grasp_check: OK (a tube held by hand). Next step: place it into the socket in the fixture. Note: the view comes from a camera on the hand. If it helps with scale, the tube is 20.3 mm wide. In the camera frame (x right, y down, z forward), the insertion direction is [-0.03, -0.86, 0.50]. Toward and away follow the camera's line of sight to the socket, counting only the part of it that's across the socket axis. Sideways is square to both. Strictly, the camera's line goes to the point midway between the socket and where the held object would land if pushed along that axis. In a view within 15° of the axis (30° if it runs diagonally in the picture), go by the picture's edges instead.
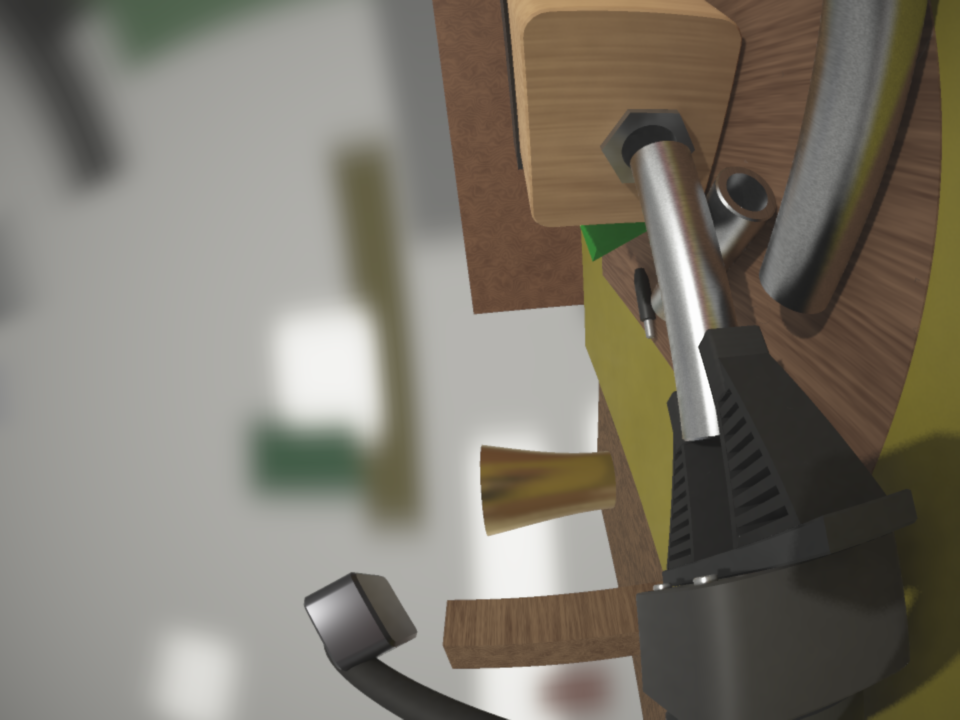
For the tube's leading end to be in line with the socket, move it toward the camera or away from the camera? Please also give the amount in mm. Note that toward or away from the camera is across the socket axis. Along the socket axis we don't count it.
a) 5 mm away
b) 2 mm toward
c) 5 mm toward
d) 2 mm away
a
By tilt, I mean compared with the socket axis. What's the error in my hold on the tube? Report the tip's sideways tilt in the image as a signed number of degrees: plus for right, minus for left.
9°
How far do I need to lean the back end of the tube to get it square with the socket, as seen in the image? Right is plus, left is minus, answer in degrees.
9°
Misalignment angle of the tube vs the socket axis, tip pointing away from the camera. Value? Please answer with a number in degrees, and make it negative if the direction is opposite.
-17
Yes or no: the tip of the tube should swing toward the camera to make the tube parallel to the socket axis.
no
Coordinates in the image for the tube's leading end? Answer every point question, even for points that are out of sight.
(660, 159)
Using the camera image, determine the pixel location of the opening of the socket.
(649, 149)
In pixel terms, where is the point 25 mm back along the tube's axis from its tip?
(680, 228)
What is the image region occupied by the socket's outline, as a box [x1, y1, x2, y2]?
[621, 125, 677, 172]
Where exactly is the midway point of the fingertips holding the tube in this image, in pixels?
(708, 368)
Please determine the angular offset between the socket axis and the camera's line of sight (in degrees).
39
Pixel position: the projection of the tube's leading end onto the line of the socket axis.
(661, 172)
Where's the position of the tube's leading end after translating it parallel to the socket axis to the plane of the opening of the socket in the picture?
(648, 137)
